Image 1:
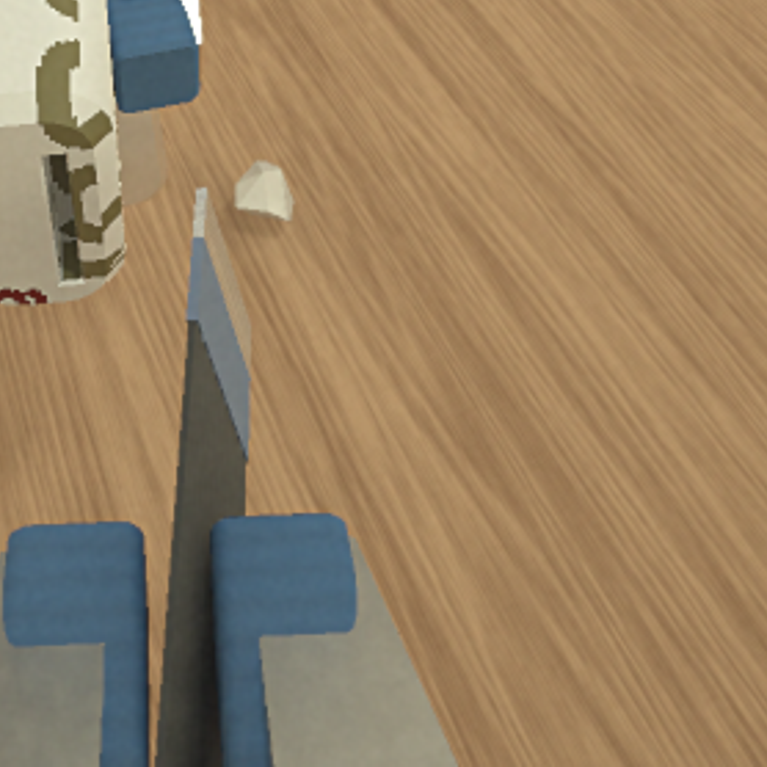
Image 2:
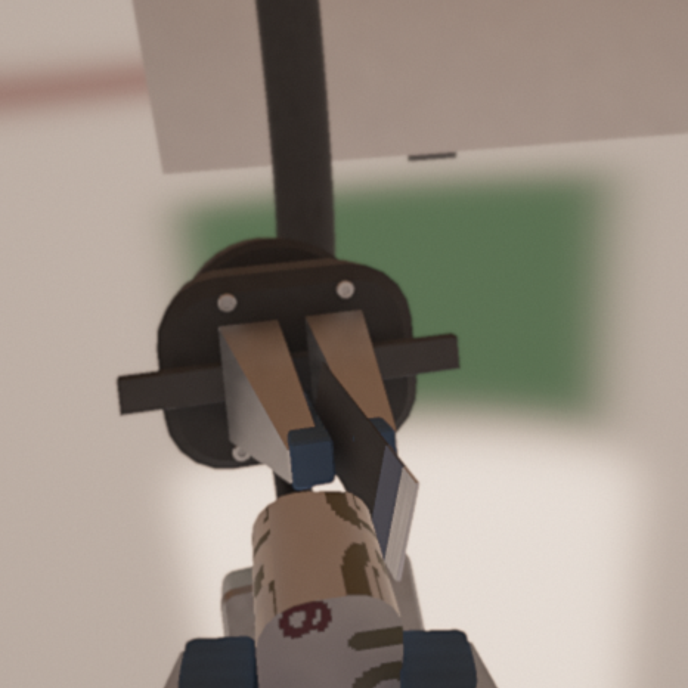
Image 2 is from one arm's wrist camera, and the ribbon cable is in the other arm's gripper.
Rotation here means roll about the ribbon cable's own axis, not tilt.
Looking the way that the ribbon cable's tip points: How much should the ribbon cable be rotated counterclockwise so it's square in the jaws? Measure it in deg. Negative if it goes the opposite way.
-12
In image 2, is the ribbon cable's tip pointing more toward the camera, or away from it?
Toward
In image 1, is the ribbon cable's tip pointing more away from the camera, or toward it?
Away
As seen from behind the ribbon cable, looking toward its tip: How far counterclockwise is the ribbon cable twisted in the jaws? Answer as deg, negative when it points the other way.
+12
